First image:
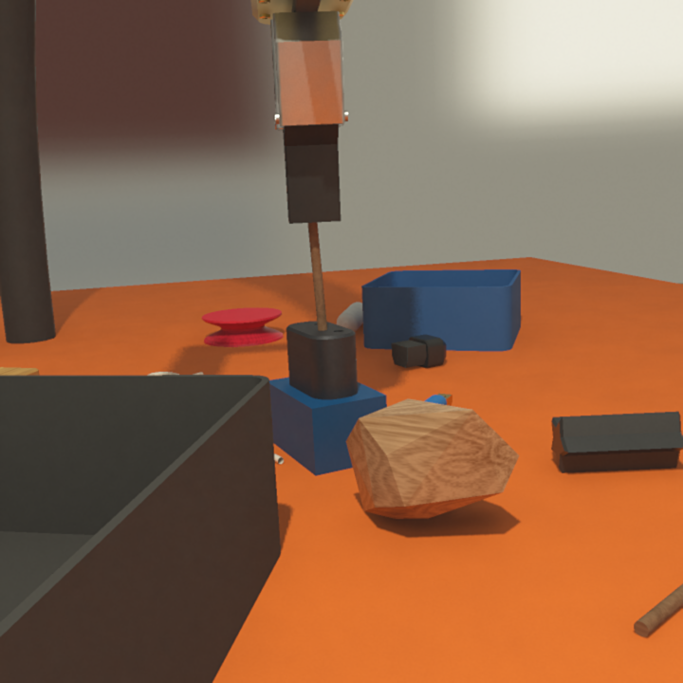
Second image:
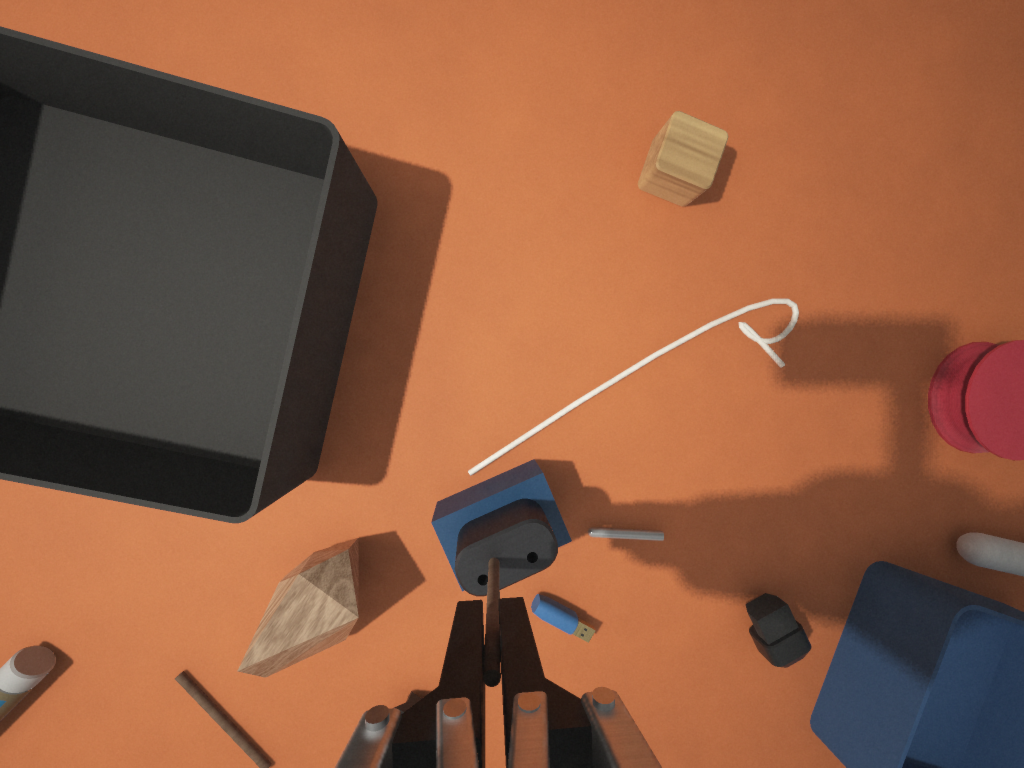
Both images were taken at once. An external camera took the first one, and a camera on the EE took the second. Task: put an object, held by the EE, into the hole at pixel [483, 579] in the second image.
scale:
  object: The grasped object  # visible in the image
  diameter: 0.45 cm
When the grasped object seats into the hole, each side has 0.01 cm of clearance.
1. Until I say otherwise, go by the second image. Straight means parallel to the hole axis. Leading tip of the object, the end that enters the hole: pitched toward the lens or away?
Away

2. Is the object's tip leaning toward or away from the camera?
It's leaning away from the camera.

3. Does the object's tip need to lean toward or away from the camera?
It needs to lean toward the camera.

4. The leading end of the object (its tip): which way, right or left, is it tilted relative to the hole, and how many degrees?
Right, 3°

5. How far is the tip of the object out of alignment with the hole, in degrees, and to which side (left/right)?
3 degrees, right

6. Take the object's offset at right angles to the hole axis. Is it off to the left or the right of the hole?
right

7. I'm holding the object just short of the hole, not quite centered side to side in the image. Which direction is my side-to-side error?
Rightward.

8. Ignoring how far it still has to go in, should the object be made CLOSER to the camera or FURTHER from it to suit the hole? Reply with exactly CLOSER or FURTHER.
FURTHER
